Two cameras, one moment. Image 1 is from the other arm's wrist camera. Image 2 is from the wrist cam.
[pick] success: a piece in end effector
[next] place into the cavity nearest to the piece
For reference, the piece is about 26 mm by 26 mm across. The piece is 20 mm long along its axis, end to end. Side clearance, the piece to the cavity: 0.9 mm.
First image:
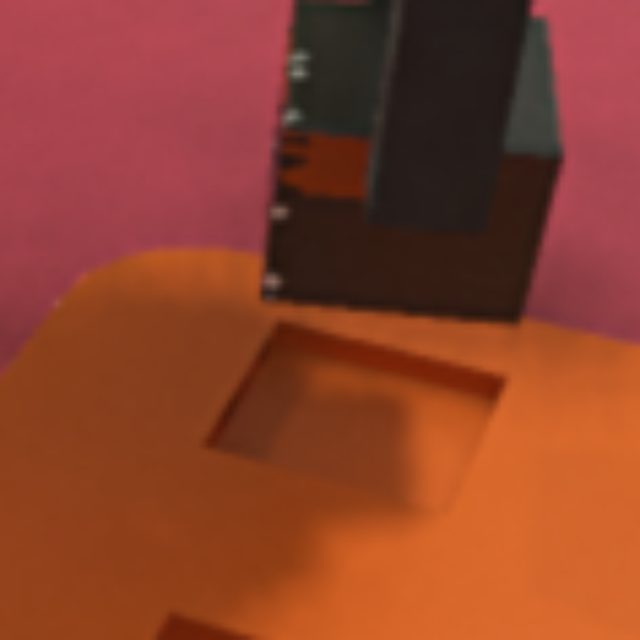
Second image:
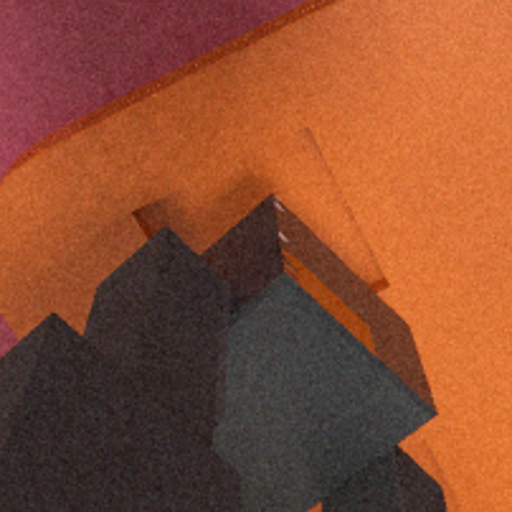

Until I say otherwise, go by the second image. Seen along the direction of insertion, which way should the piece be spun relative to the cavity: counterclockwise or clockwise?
It should be spun clockwise.
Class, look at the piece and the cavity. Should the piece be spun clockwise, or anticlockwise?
clockwise
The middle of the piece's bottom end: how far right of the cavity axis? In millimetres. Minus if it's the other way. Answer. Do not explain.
0.0
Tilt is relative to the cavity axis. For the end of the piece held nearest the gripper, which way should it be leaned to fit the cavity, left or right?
left
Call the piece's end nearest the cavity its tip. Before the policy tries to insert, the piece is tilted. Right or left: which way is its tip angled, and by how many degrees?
Left, 3 degrees
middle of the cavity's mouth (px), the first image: (358, 410)
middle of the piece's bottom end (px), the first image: (388, 244)
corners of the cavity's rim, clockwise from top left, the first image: (278, 319), (509, 376), (449, 513), (201, 446)
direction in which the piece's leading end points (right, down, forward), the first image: [-0.01, 0.69, 0.72]
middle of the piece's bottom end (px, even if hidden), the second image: (265, 322)
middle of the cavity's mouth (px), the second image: (263, 250)
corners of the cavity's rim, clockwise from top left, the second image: (131, 212), (308, 125), (390, 286), (223, 361)
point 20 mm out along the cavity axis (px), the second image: (266, 319)
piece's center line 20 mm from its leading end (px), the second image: (276, 416)
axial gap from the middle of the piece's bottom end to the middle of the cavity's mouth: 21.0 mm
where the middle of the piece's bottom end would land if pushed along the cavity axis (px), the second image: (263, 249)
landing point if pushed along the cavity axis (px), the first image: (359, 410)
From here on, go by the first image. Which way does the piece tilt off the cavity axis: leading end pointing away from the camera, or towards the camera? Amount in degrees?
away, 3°
